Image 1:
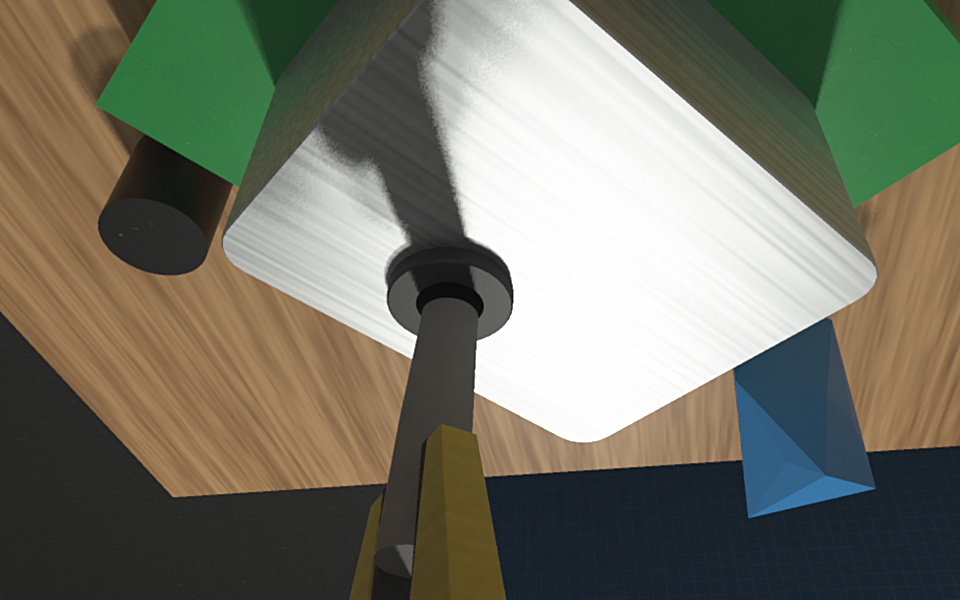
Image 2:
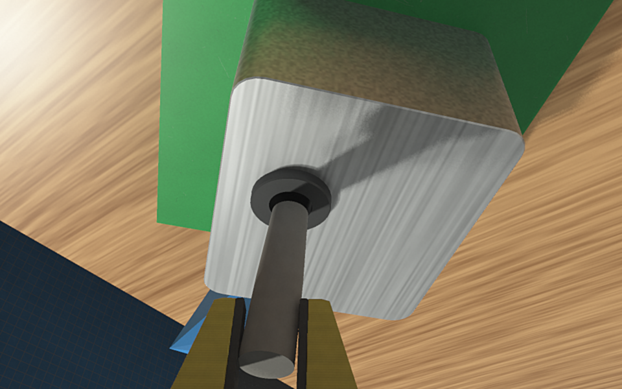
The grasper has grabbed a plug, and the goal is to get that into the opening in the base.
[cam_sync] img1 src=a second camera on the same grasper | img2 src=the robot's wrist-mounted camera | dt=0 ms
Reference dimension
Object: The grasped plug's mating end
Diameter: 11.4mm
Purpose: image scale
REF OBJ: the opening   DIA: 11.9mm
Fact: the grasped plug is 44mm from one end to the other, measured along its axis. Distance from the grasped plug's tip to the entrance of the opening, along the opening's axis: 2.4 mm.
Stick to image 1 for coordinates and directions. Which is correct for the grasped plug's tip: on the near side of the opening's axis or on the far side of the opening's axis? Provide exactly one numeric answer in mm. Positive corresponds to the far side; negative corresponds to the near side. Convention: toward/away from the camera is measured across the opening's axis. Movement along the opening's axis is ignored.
0

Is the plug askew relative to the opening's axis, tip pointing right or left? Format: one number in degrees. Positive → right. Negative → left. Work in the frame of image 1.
+2.1

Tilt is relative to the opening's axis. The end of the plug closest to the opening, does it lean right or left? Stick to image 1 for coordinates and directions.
It leans right.

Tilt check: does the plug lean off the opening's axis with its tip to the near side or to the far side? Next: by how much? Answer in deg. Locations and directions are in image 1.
near side, 2.1°

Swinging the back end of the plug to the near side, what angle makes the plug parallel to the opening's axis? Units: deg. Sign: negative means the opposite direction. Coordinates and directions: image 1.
+2.1
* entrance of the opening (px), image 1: (449, 305)
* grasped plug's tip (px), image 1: (450, 316)
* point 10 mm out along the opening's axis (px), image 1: (446, 350)
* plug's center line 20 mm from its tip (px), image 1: (437, 415)
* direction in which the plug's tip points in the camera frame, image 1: [0.07, -0.76, 0.65]
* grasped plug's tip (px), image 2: (290, 213)
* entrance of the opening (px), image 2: (290, 206)
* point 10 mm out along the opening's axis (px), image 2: (287, 235)
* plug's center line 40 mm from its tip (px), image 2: (268, 349)
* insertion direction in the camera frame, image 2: [0.04, -0.72, 0.70]
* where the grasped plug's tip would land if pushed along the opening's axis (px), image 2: (290, 207)
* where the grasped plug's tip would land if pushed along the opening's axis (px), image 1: (451, 305)
